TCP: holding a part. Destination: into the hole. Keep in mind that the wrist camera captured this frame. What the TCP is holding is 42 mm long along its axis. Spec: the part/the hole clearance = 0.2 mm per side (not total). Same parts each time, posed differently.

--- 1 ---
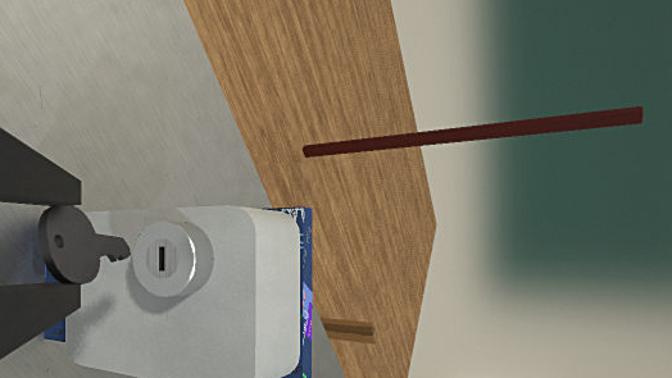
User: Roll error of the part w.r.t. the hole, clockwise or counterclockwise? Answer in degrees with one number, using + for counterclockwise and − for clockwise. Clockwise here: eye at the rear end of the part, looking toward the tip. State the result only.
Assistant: 16

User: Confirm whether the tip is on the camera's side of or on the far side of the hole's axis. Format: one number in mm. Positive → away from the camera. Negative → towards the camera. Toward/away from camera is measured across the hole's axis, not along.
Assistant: 0.1
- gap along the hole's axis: 19.6 mm

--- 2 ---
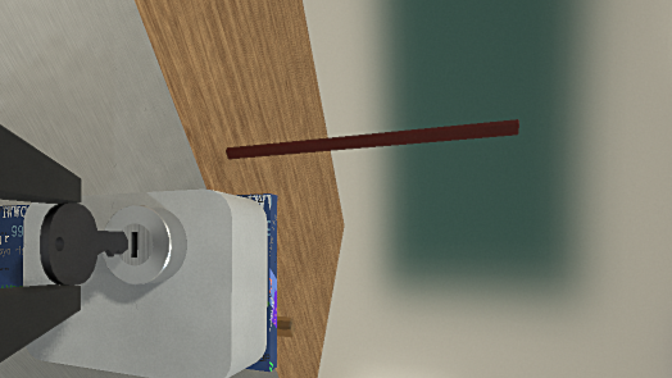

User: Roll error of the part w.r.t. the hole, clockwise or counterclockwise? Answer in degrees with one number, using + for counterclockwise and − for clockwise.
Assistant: 0

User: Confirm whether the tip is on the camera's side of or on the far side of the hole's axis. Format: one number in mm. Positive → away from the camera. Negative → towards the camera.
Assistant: 0.0
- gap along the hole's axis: 5.8 mm
